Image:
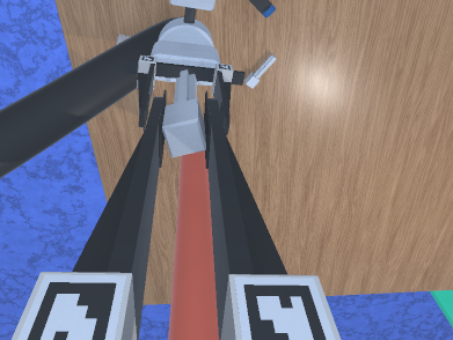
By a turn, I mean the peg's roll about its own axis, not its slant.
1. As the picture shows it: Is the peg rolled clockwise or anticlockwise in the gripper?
Anticlockwise
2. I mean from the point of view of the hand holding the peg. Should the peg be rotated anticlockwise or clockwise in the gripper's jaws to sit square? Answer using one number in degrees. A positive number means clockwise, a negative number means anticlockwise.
16.4
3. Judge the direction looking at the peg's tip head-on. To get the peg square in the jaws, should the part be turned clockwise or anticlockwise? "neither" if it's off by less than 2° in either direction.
Anticlockwise
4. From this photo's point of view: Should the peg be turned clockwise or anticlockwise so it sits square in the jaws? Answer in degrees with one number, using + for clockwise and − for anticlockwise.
16.4
